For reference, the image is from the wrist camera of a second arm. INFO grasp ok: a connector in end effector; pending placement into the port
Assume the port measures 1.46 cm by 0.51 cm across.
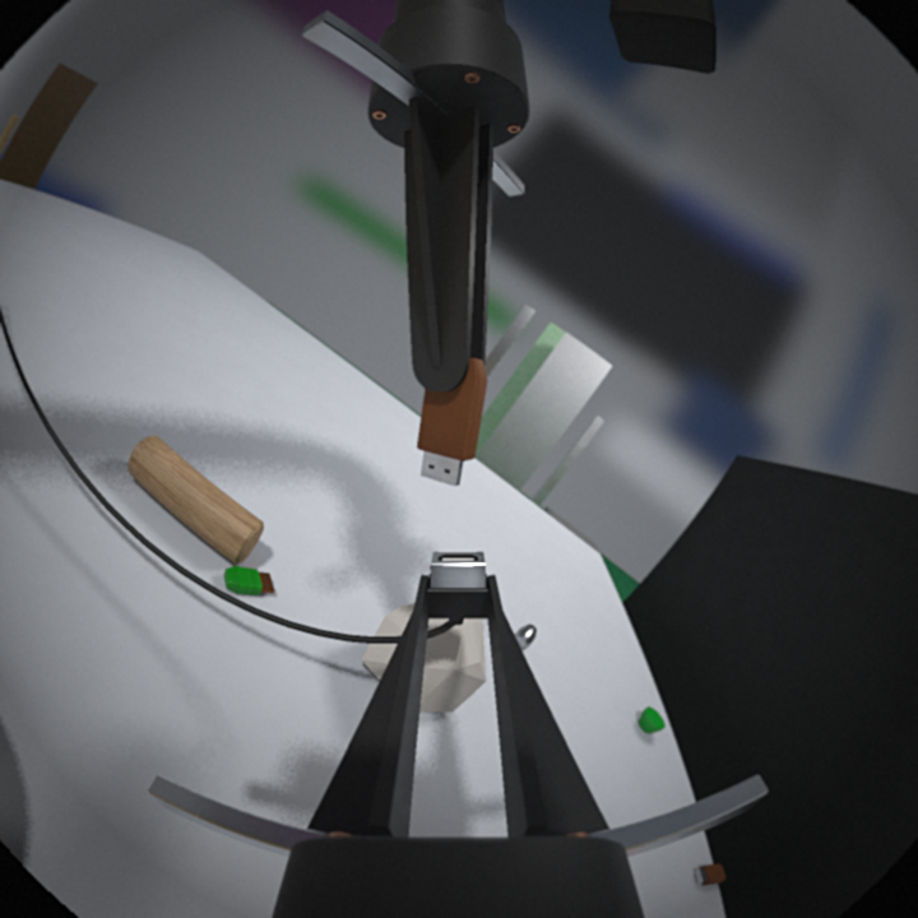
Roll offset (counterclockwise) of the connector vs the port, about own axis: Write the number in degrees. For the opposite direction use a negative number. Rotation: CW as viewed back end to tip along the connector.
-30

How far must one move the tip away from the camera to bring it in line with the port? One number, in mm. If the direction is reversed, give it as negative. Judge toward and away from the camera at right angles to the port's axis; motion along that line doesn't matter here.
+1

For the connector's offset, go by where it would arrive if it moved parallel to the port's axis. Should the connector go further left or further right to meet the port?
right

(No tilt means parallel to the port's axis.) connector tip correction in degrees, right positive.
9

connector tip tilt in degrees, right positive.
-9
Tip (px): [441, 480]
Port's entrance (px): [458, 557]
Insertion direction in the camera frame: [0.00, 0.98, 0.22]
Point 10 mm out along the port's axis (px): [458, 532]
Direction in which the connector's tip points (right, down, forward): [-0.16, 0.97, 0.18]
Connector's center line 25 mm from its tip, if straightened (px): [440, 405]
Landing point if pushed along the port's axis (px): [442, 558]
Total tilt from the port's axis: 9°
